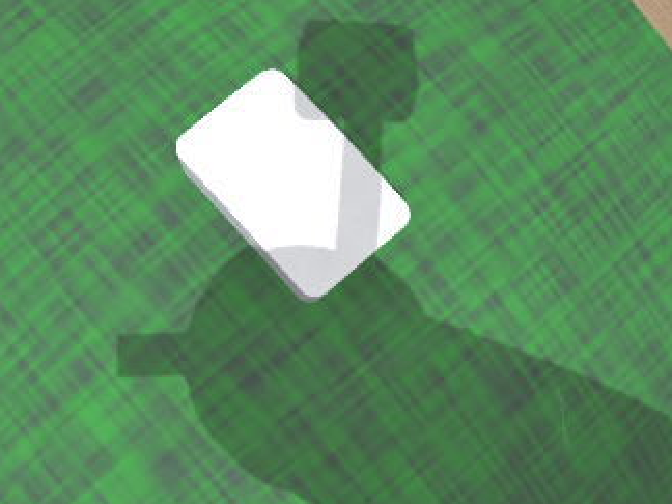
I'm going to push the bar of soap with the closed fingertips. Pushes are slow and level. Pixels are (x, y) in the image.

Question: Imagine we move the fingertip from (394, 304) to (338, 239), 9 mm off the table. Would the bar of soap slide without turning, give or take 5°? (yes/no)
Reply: yes
